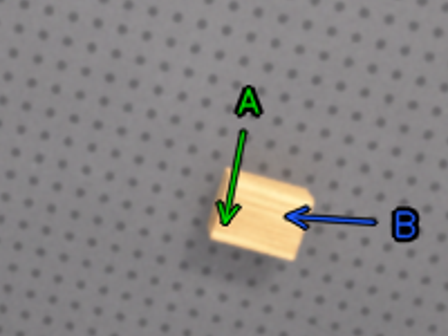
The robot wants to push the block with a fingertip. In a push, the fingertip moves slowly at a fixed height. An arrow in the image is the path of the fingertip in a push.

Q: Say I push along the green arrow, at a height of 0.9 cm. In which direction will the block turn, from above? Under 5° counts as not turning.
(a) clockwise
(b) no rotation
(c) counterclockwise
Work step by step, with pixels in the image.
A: The push goes from [243, 132] to [225, 222].
In the image, it goes mostly down.
The center of mass is at [259, 213].
The push's line passes left of the center of mass.
Pushing down, left of the center of mass, turns it counterclockwise.
Answer: c
